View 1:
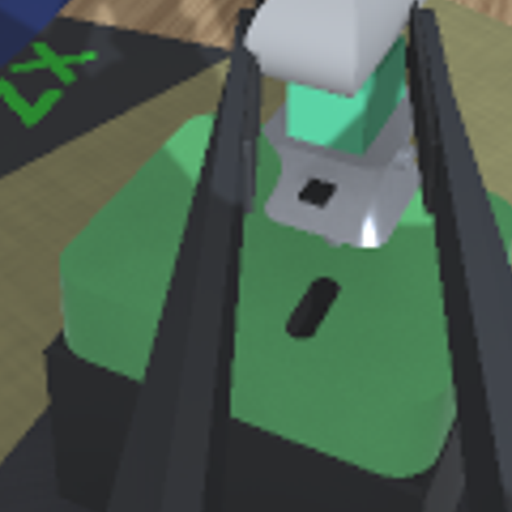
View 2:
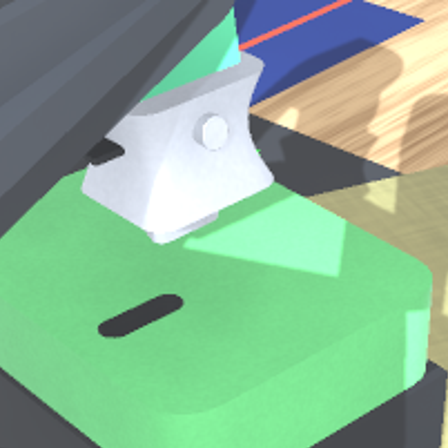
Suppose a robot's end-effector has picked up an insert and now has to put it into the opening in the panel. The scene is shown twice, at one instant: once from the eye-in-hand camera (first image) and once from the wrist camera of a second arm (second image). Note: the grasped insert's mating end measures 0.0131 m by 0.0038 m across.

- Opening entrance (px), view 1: (313, 307)
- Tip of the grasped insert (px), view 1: (344, 223)
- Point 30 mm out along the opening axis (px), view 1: (323, 150)
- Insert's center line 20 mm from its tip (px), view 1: (347, 118)
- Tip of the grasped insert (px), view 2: (184, 227)
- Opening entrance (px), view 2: (141, 315)
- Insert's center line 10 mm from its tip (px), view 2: (173, 155)
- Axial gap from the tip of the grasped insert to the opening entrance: 10.6 mm
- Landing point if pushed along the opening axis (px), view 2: (192, 296)
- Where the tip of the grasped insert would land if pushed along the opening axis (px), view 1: (340, 275)

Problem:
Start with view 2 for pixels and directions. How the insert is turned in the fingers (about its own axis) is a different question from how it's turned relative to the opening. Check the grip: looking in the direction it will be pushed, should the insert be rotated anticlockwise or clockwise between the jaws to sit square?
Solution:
It should be rotated anticlockwise between the jaws.

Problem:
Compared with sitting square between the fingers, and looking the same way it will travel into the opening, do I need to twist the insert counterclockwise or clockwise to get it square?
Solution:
counterclockwise

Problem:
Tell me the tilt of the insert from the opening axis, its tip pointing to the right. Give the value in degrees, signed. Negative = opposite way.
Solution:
2

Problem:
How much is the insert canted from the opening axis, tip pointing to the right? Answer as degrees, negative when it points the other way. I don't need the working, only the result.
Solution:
2

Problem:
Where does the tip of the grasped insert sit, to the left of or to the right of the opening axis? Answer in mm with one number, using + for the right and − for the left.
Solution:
7.6

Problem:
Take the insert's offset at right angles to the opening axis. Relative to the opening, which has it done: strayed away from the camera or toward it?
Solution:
away

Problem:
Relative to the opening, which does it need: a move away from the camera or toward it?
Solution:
toward

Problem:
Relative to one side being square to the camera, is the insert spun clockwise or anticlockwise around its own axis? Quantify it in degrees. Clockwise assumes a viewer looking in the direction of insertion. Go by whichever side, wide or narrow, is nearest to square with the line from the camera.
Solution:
33° anticlockwise

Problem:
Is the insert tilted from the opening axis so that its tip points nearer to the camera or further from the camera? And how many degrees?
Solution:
0°

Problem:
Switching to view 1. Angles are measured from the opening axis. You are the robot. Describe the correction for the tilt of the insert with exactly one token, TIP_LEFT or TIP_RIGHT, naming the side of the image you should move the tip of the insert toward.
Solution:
TIP_LEFT
